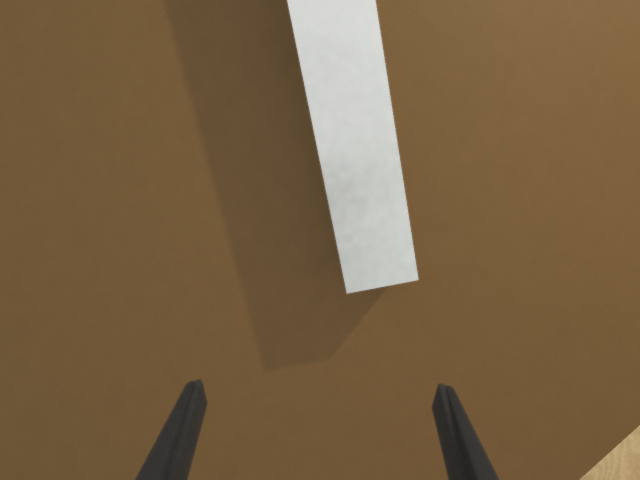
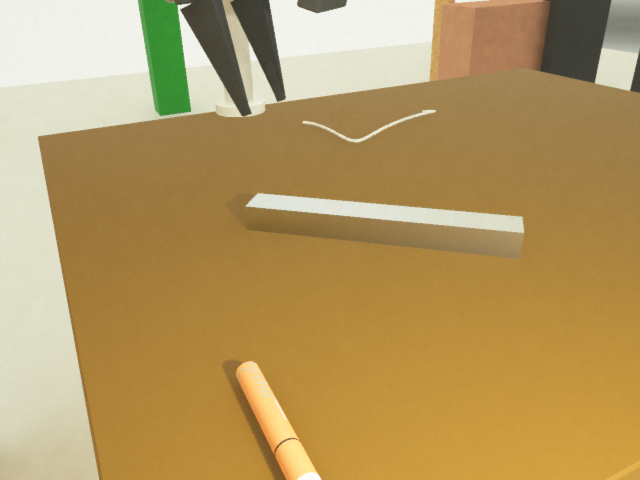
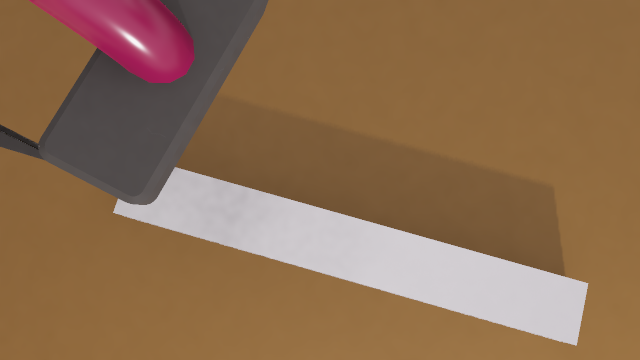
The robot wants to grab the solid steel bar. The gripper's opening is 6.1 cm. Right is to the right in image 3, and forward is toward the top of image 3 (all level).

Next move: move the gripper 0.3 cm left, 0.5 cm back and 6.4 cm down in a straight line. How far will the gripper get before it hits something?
All the way
